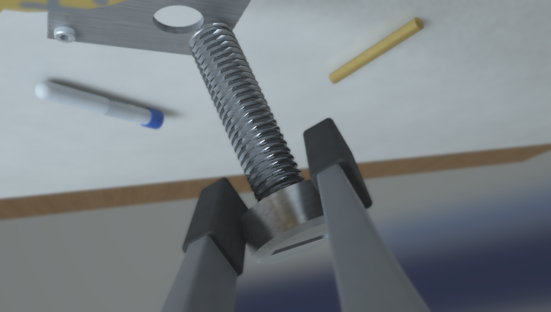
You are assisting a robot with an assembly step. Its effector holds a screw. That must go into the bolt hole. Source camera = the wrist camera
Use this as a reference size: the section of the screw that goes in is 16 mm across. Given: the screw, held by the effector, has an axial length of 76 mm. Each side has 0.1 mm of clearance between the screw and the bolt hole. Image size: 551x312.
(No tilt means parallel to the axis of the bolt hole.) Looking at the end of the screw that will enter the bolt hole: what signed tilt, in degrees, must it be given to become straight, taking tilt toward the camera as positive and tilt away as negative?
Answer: 8.2°
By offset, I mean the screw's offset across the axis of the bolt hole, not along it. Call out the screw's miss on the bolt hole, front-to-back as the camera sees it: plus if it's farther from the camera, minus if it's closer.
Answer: +5 mm
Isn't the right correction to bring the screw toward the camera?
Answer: Yes
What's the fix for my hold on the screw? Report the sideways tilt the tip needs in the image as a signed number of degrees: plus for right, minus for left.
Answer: 16.5°
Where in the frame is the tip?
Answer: (210, 38)
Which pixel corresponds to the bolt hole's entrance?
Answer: (178, 20)
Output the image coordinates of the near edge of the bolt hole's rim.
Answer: (176, 5)
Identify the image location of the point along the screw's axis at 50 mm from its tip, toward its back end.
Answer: (268, 163)
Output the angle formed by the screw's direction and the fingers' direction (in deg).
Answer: 49.7°
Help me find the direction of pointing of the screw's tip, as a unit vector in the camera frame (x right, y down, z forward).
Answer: [-0.40, -0.84, 0.37]
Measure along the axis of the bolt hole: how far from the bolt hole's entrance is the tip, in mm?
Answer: 4 mm
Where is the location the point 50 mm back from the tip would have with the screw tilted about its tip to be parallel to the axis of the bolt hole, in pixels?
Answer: (220, 181)
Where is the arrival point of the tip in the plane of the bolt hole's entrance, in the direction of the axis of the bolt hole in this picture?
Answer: (209, 28)
